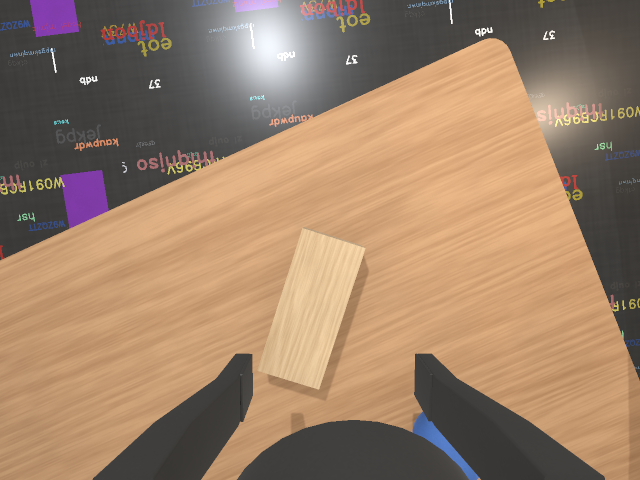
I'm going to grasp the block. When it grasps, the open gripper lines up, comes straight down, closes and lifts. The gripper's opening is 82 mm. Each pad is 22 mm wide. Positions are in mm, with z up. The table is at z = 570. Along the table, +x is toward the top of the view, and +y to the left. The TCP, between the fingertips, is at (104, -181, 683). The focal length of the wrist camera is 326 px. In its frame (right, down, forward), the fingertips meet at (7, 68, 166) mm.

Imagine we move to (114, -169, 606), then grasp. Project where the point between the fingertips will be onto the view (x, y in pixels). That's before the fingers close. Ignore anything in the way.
(312, 311)

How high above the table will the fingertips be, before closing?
36 mm

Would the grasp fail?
Yes.
